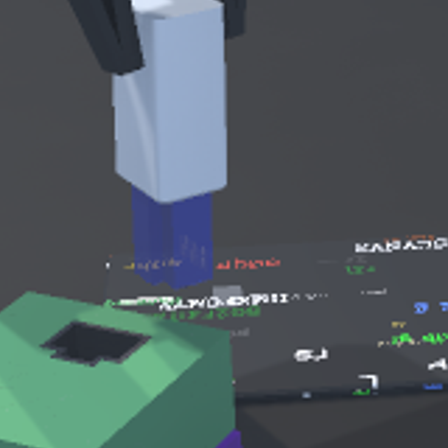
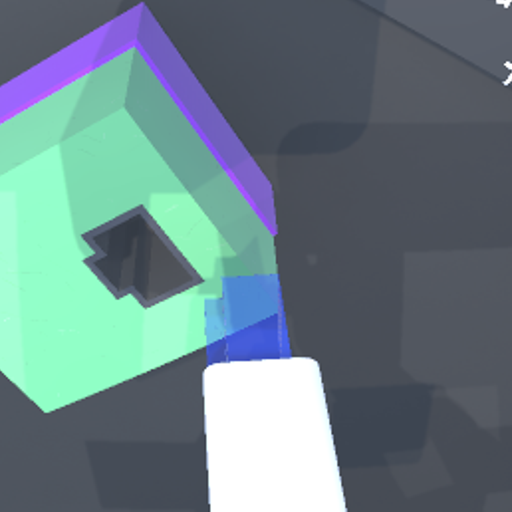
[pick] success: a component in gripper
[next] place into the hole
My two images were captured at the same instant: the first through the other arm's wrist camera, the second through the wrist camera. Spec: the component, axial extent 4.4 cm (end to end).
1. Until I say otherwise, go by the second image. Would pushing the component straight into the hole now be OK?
No. Roll the component 30 degrees counterclockwise, as seen from its tail end. Shift the component 13 mm left and 1 mm to the near side. Then push it straight in.
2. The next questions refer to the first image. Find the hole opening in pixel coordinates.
(96, 341)
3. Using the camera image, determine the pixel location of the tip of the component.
(174, 270)
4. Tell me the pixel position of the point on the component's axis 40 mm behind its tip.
(166, 23)
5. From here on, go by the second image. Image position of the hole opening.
(143, 259)
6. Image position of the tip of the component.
(250, 310)
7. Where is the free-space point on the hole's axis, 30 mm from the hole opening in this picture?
(128, 439)
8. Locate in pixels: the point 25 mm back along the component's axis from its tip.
(270, 476)
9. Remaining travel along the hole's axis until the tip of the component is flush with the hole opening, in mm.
8 mm
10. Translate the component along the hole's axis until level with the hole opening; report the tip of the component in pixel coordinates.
(247, 266)
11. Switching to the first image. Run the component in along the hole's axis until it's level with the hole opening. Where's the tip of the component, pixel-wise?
(178, 320)
